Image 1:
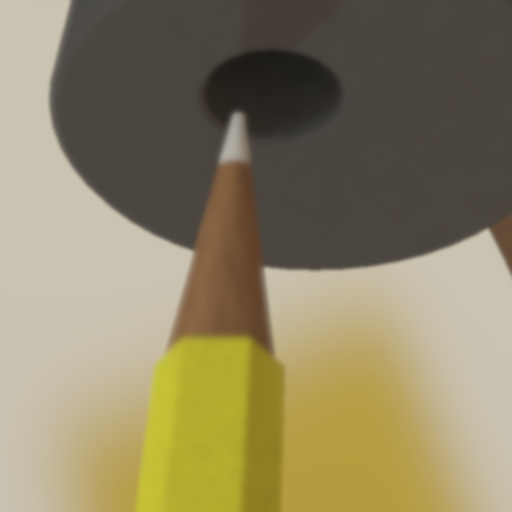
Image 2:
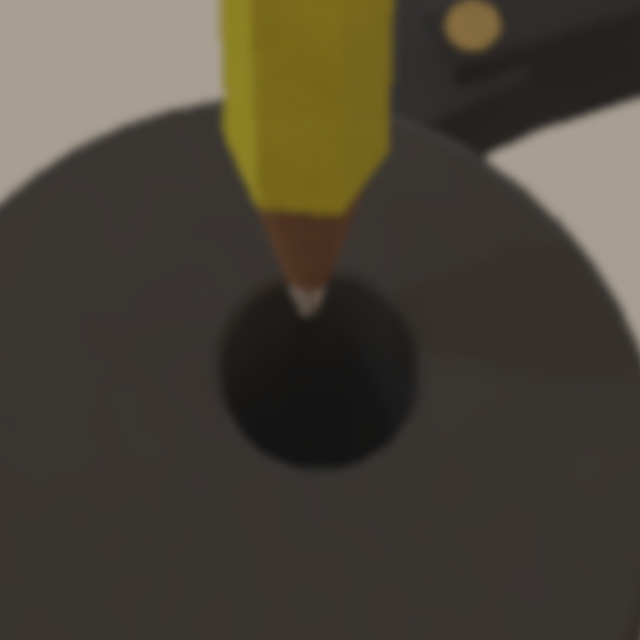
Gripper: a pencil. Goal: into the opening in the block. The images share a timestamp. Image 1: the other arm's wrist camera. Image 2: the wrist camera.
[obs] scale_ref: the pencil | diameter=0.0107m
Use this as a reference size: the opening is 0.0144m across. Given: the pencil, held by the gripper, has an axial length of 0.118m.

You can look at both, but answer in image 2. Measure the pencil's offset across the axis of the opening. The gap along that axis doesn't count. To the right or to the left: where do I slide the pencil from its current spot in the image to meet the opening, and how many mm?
To the right, 0.8 mm
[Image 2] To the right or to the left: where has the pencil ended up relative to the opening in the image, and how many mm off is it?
To the left, 0.8 mm
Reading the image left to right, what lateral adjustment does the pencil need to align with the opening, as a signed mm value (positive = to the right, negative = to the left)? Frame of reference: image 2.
+0.8 mm
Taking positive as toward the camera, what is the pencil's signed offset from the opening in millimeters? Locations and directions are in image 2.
-3.3 mm
